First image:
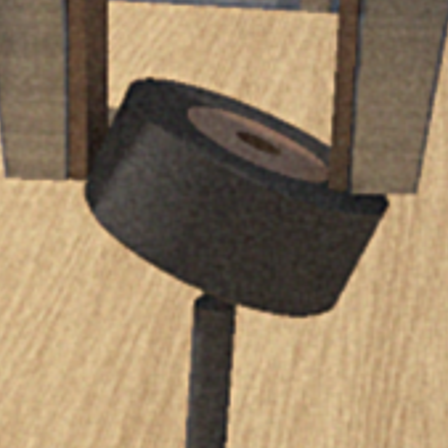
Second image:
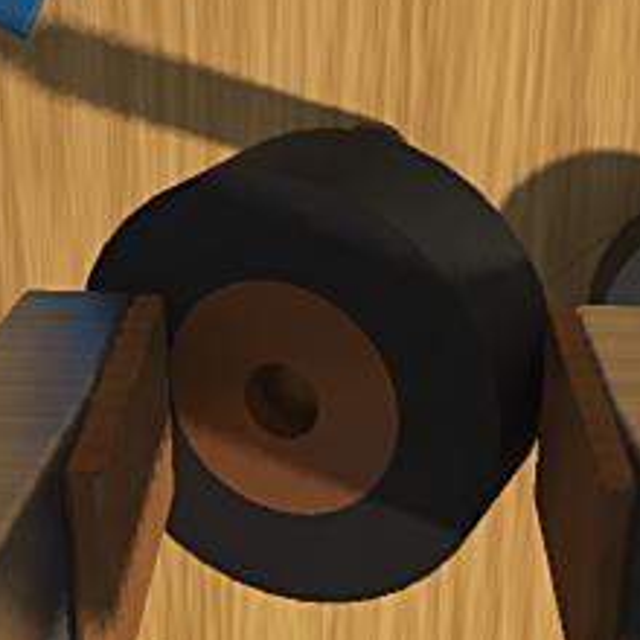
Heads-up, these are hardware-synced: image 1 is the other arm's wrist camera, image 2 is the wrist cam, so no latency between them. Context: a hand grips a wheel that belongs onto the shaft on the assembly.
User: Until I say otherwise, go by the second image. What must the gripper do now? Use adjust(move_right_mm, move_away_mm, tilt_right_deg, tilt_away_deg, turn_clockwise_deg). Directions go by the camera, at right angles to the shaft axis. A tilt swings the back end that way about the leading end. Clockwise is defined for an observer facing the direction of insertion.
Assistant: adjust(-1.0, 2.3, 20, -7, 0)
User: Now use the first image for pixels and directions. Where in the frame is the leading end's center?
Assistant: (208, 246)
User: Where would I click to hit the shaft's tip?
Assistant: (215, 297)
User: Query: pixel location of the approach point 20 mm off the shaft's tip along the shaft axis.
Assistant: (224, 160)
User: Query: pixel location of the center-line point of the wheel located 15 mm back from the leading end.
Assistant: (256, 148)
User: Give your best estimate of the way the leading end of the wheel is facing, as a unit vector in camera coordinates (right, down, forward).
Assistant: [-0.37, 0.82, 0.44]
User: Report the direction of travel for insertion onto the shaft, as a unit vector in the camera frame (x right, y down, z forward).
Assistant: [0.00, 0.88, 0.47]
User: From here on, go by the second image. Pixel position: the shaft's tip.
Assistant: (348, 330)
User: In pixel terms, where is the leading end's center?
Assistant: (358, 335)
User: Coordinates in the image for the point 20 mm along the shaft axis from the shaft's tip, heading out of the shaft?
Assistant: (337, 402)
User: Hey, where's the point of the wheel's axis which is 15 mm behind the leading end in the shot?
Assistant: (285, 397)
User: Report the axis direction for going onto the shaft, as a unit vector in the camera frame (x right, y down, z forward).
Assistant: [-0.06, -0.40, 0.91]
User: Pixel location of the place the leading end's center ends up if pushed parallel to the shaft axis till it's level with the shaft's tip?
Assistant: (361, 309)
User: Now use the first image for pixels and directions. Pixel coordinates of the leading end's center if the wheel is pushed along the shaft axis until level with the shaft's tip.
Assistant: (205, 302)
